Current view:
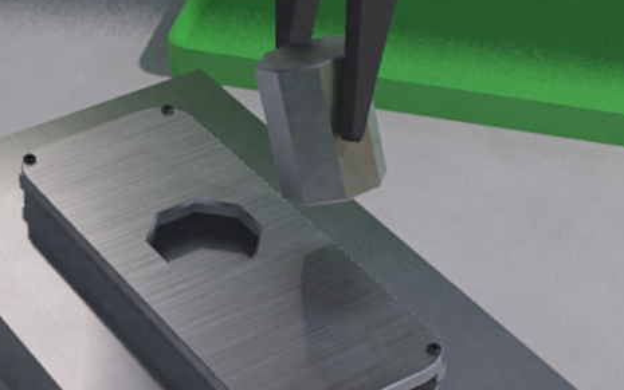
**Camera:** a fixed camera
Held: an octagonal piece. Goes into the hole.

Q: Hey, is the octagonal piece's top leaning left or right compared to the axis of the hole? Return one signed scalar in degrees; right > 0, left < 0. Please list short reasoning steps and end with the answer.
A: Lower end at (335, 185)
30 mm back along its center line: (315, 94)
If it were straight, that would be at (339, 105)
The difference has a component of 23.4 px left
At about 3.34 px/mm, that's 23.4 / 3.34 = 7.0 mm
Its top leans asin(7.0 / 30) = 13° that way, so its lower end points right
So: -13
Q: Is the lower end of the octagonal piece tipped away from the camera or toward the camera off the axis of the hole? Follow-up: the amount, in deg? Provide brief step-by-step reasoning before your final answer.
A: If it were straight, the octagonal piece would be seen about 53° from end-on
It's seen about 71° from end-on
Its top leans 71 - 53 = 18° away from the camera, so its lower end points toward the camera
So: Toward, 18 degrees
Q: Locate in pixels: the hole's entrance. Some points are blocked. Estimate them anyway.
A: (205, 234)
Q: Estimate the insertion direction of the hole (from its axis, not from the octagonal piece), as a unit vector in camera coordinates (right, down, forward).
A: [0.00, 0.82, 0.57]
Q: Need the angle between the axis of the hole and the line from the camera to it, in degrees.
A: 52 degrees
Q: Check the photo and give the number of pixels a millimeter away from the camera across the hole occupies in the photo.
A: 2.0
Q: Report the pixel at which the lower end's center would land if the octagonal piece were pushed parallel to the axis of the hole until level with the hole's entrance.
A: (332, 237)
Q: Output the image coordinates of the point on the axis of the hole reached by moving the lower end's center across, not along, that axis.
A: (205, 182)
